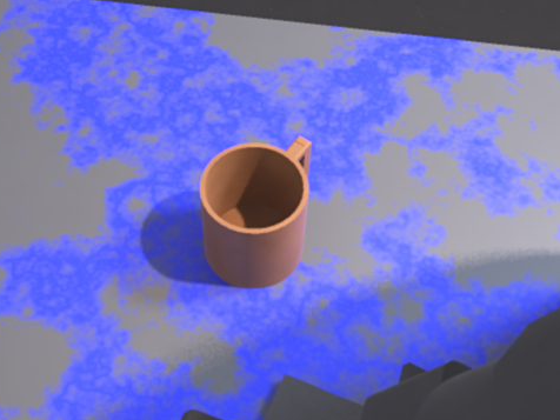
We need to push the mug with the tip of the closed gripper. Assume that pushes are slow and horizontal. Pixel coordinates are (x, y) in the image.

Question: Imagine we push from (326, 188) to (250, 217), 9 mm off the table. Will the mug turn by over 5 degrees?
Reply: Yes.
